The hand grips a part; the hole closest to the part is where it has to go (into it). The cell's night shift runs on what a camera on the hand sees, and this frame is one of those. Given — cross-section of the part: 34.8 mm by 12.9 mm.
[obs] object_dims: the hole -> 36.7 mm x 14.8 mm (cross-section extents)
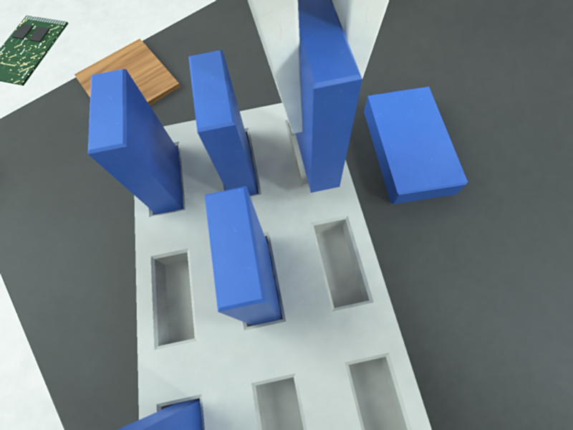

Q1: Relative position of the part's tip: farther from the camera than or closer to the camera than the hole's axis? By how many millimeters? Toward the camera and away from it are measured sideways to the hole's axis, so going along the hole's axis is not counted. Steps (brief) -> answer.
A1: Leading end at (315, 157), hole at (309, 148)
Gap along the axis ≈ 9.1 mm
Pushed straight in, it lands at (315, 167)
Its miss has a component of 19.3 px closer to the camera
Scale that way ≈ 1.76 px/mm
Offset = 19.3 / 1.76 = 11.0 mm
Answer: Closer, 11.0 mm
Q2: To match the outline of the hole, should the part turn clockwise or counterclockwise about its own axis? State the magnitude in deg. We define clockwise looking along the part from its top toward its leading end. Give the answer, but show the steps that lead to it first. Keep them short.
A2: Across its leading end, its midline runs from (303, 159) to (327, 154)
Matched to the hole, that would run from (303, 159) to (327, 154)
So it's rolled about 0°
Answer: 0°
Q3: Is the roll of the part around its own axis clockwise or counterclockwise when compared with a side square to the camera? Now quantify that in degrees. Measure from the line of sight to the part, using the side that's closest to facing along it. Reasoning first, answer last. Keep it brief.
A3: Across its leading end, its midline runs from (303, 159) to (327, 154)
Square to the camera, that would run from (303, 157) to (328, 157)
So it's rolled about 16° counterclockwise
Answer: Counterclockwise, 16°
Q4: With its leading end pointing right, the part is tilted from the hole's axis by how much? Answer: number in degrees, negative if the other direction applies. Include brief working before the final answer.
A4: Leading end at (315, 157)
50 mm back along its center line: (320, 70)
If it were straight, that would be at (320, 70)
The difference has a component of 0.9 px left
At about 3.21 px/mm, that's 0.9 / 3.21 = 0.3 mm
Its top leans asin(0.3 / 50) = 0° that way
Answer: 0
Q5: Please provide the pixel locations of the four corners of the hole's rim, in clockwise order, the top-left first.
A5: (287, 121), (315, 116), (333, 177), (303, 183)
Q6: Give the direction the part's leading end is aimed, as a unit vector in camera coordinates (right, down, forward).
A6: [0.06, 0.38, 0.93]
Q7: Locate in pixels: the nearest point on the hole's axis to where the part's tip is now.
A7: (310, 137)
